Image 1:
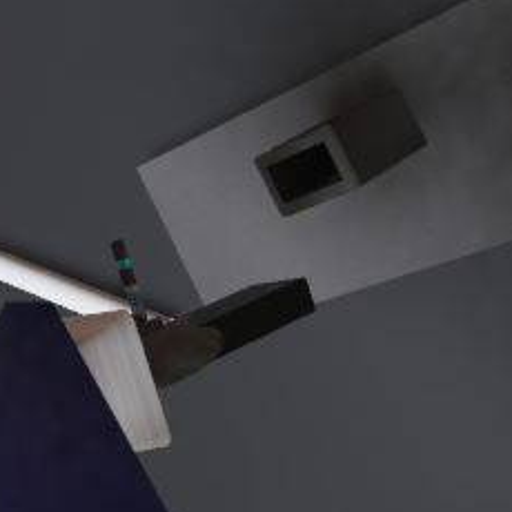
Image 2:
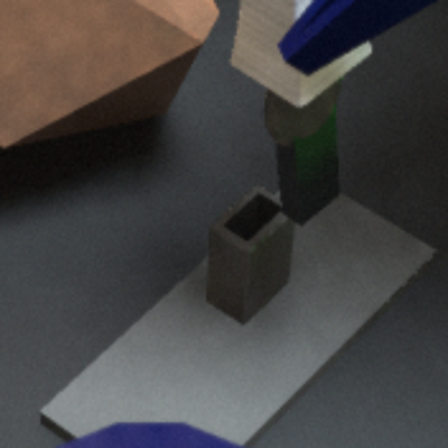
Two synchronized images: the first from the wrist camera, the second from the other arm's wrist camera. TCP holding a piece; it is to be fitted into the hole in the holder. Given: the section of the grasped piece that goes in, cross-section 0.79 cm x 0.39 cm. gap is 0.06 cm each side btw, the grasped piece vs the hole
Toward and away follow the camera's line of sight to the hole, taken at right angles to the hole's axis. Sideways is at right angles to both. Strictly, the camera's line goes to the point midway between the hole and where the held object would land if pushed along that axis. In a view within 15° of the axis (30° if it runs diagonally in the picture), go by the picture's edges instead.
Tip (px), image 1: (285, 296)
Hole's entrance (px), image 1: (303, 173)
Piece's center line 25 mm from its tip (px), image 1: (122, 372)
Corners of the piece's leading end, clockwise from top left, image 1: (254, 283), (307, 275), (317, 310), (264, 316)
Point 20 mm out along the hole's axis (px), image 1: (202, 231)
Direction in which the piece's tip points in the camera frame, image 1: [0.77, -0.25, 0.59]
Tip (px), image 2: (310, 205)
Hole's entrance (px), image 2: (253, 216)
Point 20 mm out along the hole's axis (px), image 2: (261, 116)
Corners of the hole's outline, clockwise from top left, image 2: (222, 226), (258, 192), (284, 208), (247, 242)
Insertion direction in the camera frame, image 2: [0.00, 0.50, 0.87]
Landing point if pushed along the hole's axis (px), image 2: (304, 258)
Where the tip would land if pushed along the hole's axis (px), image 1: (336, 261)
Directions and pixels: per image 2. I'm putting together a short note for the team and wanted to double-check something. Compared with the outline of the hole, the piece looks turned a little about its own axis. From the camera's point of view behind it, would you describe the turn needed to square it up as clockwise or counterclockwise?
Counterclockwise
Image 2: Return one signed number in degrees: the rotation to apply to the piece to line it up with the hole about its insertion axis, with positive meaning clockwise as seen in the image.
-7.2
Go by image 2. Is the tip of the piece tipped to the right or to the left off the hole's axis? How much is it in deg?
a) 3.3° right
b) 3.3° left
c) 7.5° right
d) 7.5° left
c
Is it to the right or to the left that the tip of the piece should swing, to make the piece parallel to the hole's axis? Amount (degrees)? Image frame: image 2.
Left, 7.5°
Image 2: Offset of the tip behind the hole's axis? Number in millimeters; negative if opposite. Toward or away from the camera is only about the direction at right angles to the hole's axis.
-7.3
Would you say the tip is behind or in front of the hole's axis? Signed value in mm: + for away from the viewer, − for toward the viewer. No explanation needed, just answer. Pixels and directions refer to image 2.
-7.3
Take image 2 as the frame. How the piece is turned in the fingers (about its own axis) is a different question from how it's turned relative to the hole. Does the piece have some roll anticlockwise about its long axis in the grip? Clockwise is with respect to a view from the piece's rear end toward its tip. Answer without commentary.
Yes
